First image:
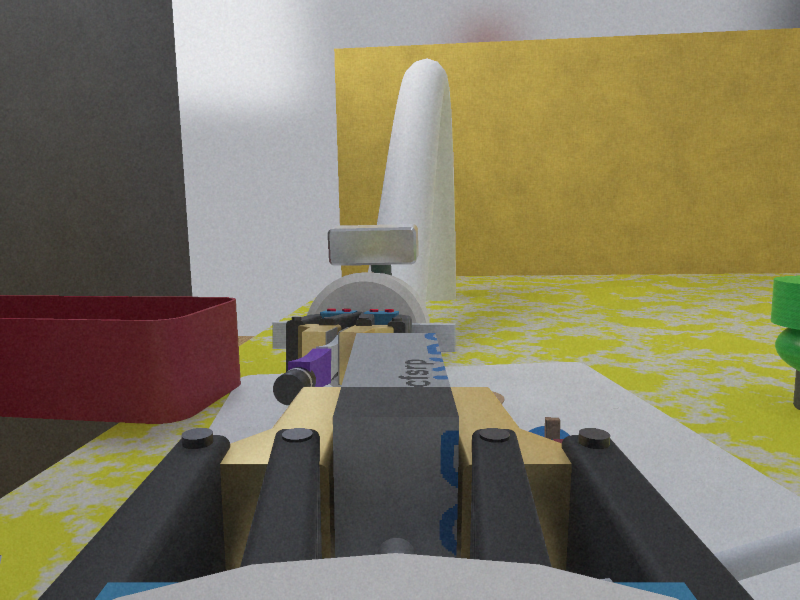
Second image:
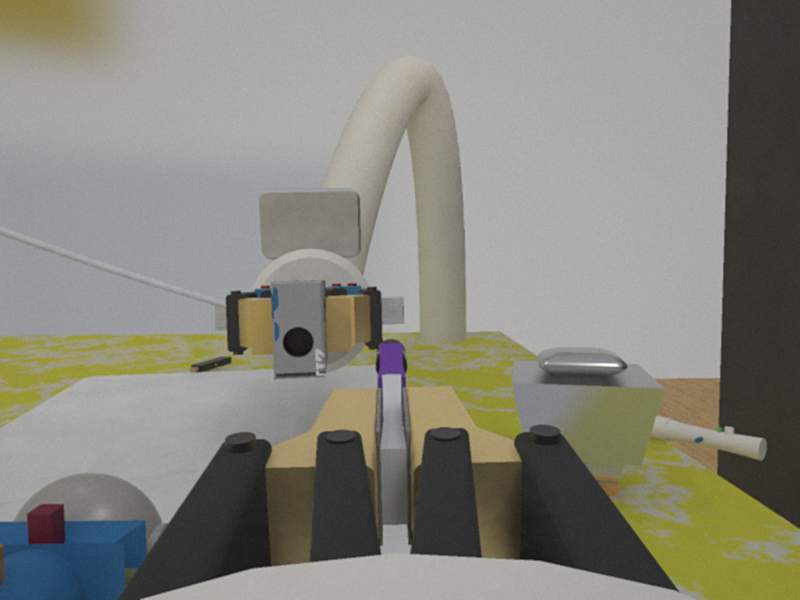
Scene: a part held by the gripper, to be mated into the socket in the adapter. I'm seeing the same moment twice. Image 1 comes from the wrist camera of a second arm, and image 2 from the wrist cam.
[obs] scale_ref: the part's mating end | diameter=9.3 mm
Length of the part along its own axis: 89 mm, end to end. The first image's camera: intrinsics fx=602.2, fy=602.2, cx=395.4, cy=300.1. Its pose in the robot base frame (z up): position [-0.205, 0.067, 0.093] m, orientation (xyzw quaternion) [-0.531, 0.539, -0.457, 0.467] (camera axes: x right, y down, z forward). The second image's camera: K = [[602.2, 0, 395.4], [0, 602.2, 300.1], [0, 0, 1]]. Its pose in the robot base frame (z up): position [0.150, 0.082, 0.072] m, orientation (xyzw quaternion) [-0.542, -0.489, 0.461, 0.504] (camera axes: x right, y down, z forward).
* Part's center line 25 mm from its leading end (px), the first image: (308, 375)
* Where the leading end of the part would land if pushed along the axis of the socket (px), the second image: (384, 343)
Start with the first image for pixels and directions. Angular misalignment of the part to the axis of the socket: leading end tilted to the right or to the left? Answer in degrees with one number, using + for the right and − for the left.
-7
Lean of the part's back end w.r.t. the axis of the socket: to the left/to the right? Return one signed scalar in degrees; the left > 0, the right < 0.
-7
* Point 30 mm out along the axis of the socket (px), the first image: (396, 382)
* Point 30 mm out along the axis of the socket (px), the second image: (291, 352)
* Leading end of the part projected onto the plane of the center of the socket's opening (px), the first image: (267, 427)
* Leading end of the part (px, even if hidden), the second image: (391, 352)
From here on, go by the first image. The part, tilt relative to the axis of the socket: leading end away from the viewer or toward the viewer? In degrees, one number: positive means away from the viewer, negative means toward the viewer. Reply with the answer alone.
-6
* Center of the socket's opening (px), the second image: (298, 342)
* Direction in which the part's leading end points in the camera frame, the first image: [-0.09, 0.04, -1.00]
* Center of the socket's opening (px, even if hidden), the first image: (396, 421)
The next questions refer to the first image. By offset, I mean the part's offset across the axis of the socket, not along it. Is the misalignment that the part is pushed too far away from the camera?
Yes
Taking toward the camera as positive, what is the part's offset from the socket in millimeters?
-10 mm
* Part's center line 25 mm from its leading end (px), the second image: (391, 376)
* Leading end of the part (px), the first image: (288, 389)
